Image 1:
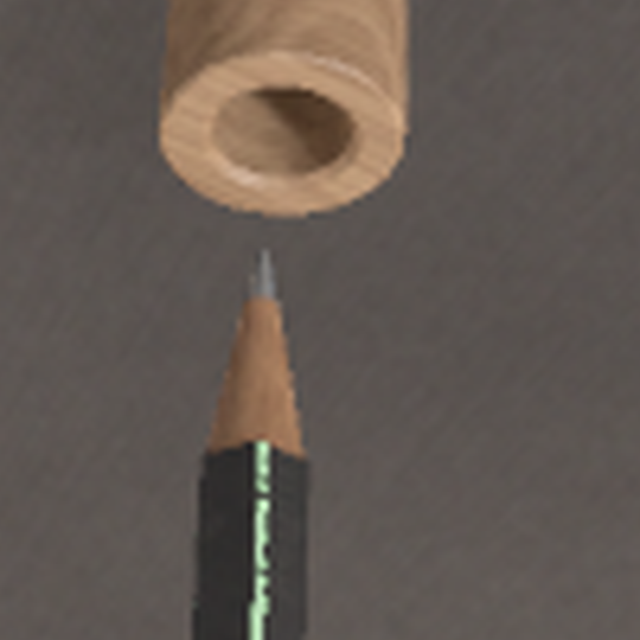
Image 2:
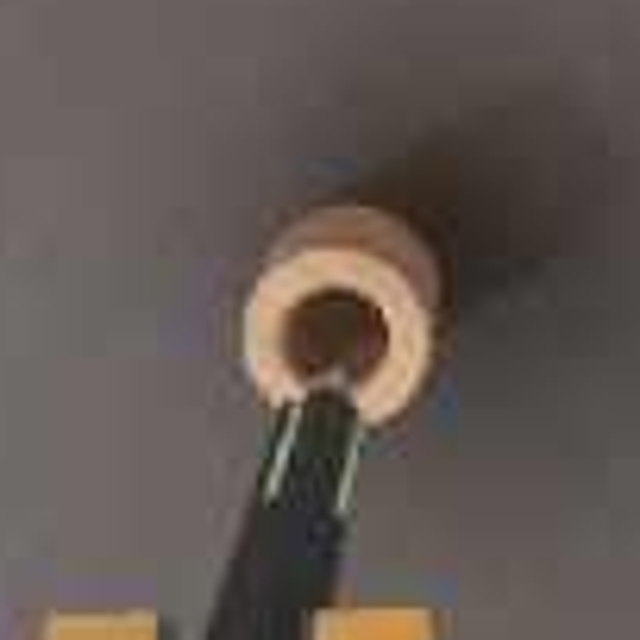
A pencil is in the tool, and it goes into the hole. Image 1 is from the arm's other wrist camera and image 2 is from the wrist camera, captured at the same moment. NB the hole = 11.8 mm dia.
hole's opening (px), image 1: (281, 139)
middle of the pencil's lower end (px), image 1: (262, 256)
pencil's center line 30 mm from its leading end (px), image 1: (250, 563)
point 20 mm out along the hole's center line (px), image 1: (273, 321)
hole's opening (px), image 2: (336, 339)
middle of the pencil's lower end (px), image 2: (338, 371)
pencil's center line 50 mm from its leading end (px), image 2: (296, 529)
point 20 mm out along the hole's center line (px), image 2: (322, 390)
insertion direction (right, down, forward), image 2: [0.02, -0.33, 0.94]
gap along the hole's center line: 13 mm
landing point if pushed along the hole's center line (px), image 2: (346, 339)
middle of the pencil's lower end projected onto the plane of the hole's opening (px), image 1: (268, 140)
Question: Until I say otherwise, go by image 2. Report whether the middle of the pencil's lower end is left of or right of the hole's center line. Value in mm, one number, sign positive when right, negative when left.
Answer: 1
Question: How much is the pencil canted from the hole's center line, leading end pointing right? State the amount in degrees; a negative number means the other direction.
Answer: 0
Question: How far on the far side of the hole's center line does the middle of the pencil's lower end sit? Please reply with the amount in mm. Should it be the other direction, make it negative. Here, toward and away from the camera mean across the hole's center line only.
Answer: 0
